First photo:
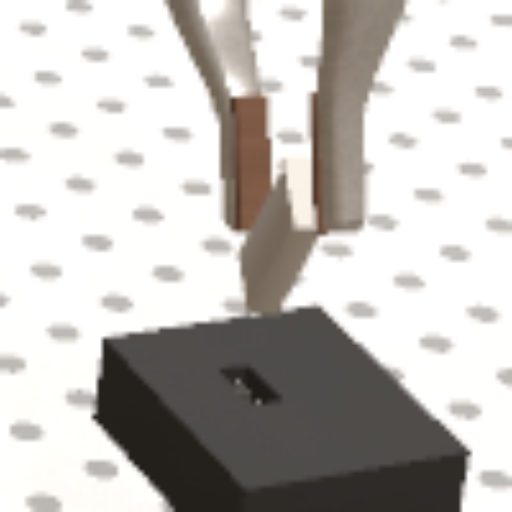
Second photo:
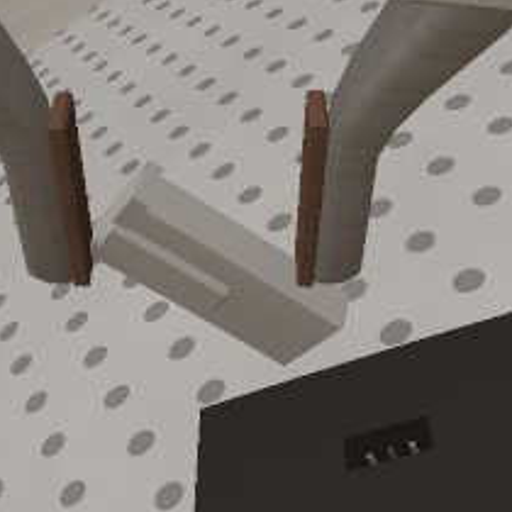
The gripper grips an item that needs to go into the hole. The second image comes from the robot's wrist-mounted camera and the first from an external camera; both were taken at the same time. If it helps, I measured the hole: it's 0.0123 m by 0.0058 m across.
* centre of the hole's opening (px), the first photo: (250, 384)
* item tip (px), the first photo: (258, 283)
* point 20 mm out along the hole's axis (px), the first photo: (266, 282)
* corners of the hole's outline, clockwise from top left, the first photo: (217, 369), (247, 364), (283, 400), (253, 405)
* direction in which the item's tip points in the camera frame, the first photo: [-0.14, 0.55, 0.82]
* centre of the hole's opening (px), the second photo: (386, 443)
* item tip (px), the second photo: (316, 331)
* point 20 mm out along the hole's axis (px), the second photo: (329, 346)
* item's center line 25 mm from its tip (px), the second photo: (138, 224)
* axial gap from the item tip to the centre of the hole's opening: 0.0208 m
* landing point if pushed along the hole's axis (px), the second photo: (377, 432)
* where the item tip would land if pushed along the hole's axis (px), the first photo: (241, 390)
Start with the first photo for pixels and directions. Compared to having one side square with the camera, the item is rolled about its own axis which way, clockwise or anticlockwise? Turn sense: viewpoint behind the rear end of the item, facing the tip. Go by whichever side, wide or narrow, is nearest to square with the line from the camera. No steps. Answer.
anticlockwise
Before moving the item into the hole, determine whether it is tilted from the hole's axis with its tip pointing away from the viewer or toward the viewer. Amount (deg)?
away, 27°
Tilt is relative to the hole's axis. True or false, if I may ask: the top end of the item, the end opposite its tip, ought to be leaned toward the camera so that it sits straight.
False
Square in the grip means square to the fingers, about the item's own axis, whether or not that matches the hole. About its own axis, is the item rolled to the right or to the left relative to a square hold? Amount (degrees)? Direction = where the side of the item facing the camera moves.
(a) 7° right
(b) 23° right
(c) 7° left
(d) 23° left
d
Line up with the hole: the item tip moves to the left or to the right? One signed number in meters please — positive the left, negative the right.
-0.0013
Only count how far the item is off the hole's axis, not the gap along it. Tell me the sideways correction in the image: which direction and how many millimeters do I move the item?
Right, 1.3 mm
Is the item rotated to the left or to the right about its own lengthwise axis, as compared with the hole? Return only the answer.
left
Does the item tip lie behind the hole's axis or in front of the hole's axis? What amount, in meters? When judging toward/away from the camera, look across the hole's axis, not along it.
in front, 0.0023 m
